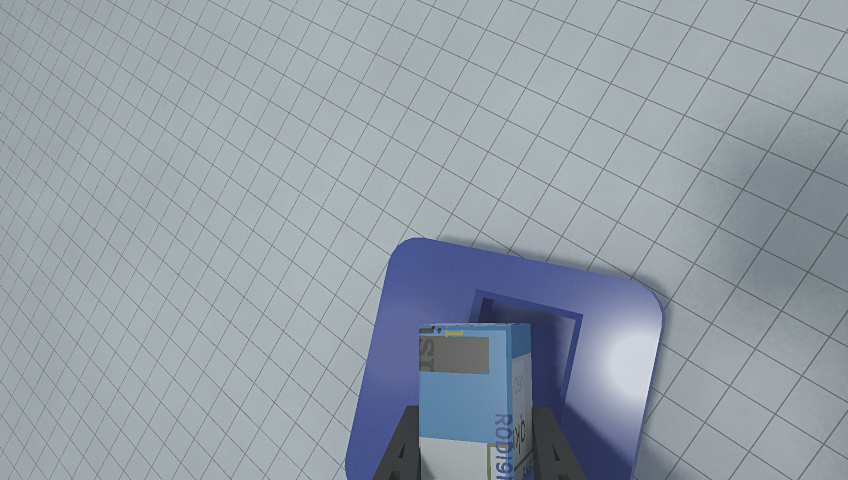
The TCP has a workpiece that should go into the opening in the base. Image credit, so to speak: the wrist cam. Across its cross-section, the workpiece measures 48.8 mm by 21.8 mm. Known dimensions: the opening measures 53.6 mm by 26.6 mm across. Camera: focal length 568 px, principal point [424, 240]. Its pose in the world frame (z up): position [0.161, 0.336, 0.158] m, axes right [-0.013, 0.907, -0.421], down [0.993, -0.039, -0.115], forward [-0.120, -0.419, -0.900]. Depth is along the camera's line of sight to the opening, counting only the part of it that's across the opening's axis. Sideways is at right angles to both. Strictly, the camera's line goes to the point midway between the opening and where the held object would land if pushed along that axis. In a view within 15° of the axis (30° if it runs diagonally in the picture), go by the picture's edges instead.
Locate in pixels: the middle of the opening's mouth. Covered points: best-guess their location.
[505, 404]
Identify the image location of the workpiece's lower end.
[490, 420]
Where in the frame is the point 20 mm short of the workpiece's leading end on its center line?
[465, 437]
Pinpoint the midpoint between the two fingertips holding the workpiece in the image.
[477, 418]
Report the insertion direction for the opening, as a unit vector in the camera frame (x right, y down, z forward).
[0.42, 0.11, 0.90]
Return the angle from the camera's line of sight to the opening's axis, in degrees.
19.0°
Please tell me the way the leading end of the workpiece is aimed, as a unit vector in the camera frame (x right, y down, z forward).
[0.39, 0.11, 0.92]
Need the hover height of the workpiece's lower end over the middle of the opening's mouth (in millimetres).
12 mm
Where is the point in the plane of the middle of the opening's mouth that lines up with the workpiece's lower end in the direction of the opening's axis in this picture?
[504, 412]
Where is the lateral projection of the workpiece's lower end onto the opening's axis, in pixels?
[490, 411]
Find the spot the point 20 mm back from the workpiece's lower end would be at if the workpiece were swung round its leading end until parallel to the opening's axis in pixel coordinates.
[462, 436]
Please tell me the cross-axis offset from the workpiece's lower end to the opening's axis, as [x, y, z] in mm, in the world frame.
[-2.2, 0.1, 0.0]
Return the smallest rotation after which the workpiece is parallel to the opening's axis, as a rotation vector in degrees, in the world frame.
[2, -1, 0]
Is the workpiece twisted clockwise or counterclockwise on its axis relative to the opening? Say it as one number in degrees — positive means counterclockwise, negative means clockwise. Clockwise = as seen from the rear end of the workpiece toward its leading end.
13.5
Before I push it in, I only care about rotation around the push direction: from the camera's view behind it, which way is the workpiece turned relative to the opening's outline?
Counterclockwise
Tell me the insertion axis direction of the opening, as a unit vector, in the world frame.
[0.00, 0.00, -1.00]
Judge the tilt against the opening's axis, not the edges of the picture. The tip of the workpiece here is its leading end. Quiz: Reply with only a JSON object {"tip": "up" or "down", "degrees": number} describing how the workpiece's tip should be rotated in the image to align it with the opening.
{"tip": "down", "degrees": 1.6}
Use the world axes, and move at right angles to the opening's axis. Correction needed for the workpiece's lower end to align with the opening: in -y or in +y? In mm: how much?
0 mm
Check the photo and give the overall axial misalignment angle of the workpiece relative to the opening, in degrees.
2.2°
